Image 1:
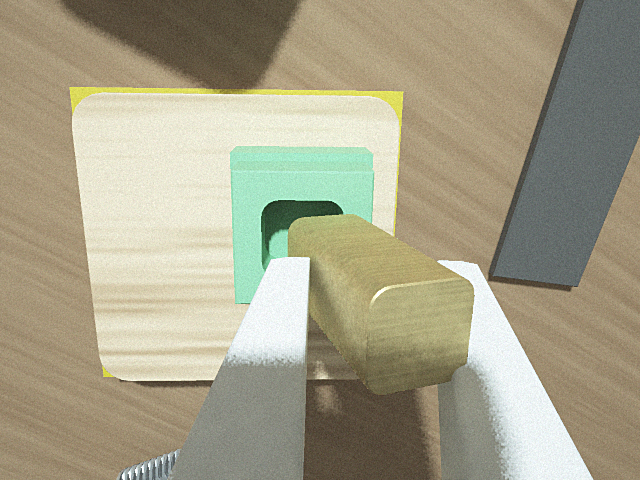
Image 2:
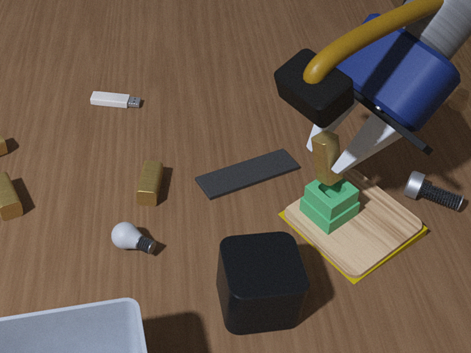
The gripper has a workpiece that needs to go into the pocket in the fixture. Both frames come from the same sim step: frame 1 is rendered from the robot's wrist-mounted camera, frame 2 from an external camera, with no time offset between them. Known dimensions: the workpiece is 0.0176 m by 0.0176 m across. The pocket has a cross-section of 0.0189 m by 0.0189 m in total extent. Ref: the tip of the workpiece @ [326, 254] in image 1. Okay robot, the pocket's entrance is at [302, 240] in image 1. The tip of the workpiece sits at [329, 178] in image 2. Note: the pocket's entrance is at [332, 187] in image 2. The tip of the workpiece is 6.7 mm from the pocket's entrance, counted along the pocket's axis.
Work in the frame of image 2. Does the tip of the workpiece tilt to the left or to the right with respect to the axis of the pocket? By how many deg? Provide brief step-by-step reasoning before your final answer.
Tip at [329, 178]
30 mm back along its center line: [326, 148]
If it were straight, that would be at [333, 152]
The difference has a component of 8.4 px to the left
At about 1.26 px/mm, that's 8.4 / 1.26 = 6.7 mm
Its back end leans asin(6.7 / 30) = 13° that way, so its tip points to the right
=> Right, 13°
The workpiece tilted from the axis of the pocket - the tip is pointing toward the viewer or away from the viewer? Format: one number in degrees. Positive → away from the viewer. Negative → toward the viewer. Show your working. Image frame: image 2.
If it were straight, the workpiece would be seen about 43° from end-on
It's seen about 55° from end-on
Its back end leans 55 - 43 = 12° away from the viewer, so its tip points toward the viewer
=> -12
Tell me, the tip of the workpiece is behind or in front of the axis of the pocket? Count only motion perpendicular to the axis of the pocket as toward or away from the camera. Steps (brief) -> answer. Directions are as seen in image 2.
Image 2: tip at [329, 178], pocket at [332, 187]
Image 1: tip at [326, 254], pocket at [302, 240]
Let g be the gap along the axis, d the offset away from image 2's camera, and s the offset to the right in image 2
s ≈ -3.2 mm
In image 2 it looks 7.5 mm out along the axis: 0.67 g + 0.74 d = 7.5
In image 1 it looks 4.9 mm across the axis (right is positive): 0.58 d - 0.81 s = 4.9
Solving: g = 6.8 mm, d = 4.0 mm
=> Behind
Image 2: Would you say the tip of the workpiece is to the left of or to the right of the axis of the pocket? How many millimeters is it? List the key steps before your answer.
Tip at [329, 178], pocket at [332, 187]
Gap along the axis ≈ 6.7 mm
Pushed straight in, it lands at [328, 183]
Its miss has a component of 3.8 px to the left
Scale that way ≈ 1.21 px/mm
Offset = 3.8 / 1.21 = 3.1 mm
=> Left, 3.1 mm
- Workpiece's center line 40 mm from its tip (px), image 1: [420, 336]
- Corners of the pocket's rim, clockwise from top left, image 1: [260, 200], [344, 200], [342, 278], [262, 279]
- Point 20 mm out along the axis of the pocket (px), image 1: [304, 270]
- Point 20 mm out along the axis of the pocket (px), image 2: [334, 171]
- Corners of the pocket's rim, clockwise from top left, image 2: [316, 186], [332, 176], [348, 189], [332, 200]
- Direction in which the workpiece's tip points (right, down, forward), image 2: [0.19, 0.82, 0.54]
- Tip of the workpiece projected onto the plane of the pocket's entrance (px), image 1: [324, 245]
